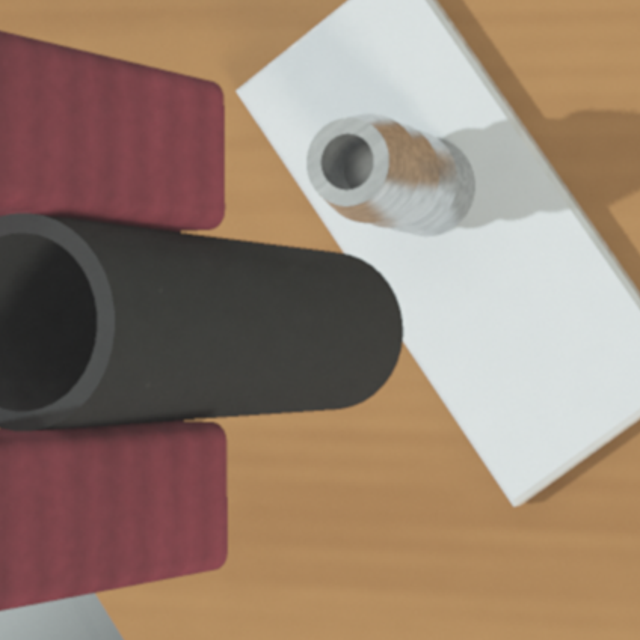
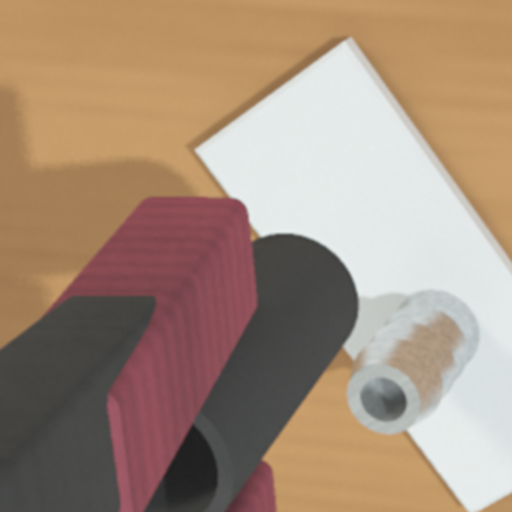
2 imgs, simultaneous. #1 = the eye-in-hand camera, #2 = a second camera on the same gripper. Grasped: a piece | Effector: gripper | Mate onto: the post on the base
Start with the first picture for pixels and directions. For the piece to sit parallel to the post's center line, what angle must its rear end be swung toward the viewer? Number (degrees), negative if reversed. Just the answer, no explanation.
4

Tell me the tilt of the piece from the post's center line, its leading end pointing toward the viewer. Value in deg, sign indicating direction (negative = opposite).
4

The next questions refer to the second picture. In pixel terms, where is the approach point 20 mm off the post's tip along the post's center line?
(318, 483)

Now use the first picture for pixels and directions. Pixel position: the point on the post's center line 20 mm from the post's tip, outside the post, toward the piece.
(240, 128)

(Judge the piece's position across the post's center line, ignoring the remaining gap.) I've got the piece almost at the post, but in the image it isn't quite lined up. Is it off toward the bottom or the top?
bottom

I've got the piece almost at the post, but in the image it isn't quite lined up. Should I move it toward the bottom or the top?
top

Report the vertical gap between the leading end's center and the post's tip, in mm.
12.1 mm

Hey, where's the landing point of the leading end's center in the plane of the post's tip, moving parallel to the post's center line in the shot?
(390, 334)

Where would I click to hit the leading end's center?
(333, 331)

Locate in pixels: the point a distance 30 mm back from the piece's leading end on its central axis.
(104, 324)

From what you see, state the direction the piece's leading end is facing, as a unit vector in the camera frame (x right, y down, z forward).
[0.27, -0.01, 0.96]

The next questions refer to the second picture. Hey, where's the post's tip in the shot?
(383, 399)

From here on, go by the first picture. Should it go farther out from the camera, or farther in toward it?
Farther out from the camera, 7.3 mm.

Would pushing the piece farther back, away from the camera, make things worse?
No

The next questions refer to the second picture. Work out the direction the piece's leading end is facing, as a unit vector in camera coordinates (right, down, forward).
[0.12, -0.42, 0.90]

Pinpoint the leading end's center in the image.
(293, 296)

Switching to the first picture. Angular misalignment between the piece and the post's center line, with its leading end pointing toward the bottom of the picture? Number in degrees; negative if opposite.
-1

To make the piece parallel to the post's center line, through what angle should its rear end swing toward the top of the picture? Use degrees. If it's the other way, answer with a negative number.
1

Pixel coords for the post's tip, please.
(347, 161)

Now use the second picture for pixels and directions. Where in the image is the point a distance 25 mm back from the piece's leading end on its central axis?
(206, 399)

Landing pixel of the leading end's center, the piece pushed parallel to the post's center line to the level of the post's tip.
(335, 255)

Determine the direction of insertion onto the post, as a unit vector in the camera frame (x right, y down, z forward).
[0.19, -0.43, 0.88]

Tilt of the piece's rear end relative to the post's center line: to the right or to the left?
right
